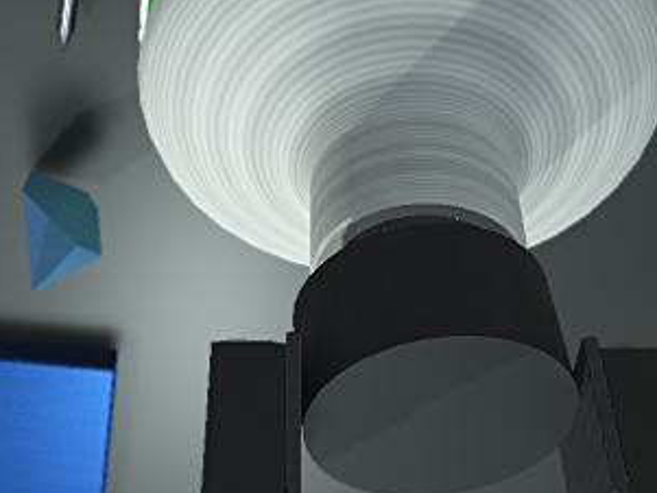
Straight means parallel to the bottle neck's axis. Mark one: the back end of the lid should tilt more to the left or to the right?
left
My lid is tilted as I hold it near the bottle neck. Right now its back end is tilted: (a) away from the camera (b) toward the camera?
a
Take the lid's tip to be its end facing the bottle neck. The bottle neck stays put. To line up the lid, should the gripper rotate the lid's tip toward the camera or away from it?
Rotate the tip 2° away from the camera.
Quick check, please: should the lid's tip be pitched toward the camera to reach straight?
No
